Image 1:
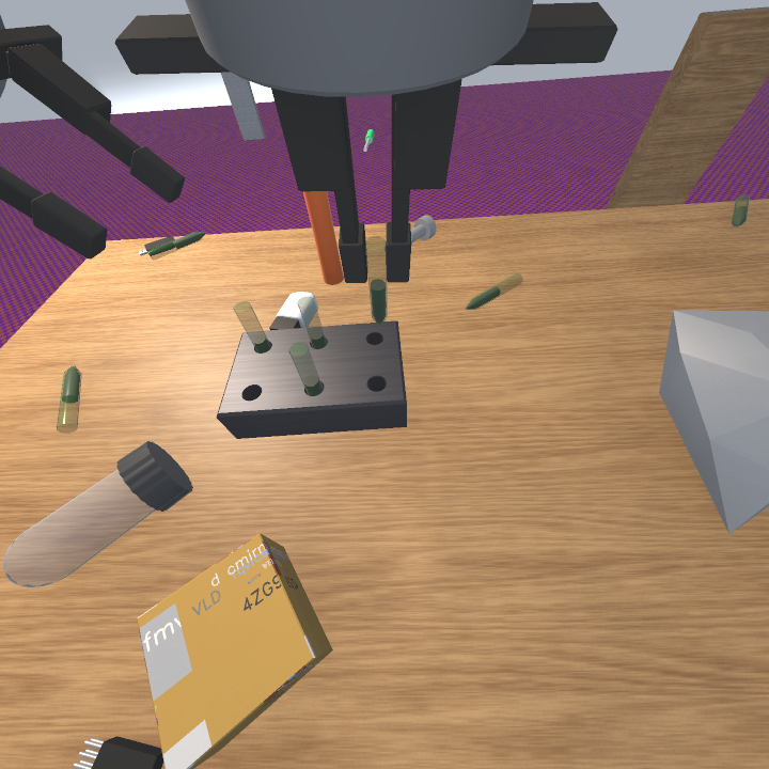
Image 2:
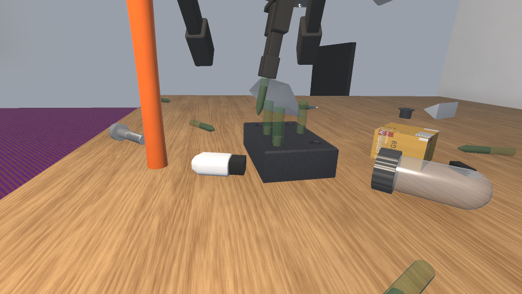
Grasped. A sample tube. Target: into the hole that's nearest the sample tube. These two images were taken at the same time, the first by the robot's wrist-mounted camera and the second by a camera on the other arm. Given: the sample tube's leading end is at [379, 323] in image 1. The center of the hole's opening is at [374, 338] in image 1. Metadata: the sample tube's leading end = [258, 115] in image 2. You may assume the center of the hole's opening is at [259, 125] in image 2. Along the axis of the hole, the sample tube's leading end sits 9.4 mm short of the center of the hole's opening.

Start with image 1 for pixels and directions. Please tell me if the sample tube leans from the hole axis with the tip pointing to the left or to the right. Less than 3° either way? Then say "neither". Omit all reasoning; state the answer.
neither
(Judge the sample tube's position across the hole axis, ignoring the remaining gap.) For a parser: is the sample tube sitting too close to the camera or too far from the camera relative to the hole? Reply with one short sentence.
It is too far from the camera.
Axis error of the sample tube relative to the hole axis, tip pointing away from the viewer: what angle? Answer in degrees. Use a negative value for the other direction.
10.6
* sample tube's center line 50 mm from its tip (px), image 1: [376, 250]
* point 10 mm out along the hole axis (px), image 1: [373, 325]
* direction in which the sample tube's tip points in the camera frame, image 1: [0.02, 0.44, 0.90]
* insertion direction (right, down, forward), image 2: [-0.03, 0.95, 0.32]
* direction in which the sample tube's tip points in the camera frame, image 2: [-0.20, 0.95, 0.25]
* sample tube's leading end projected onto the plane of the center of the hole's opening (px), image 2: [257, 124]
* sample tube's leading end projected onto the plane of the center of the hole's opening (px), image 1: [381, 336]
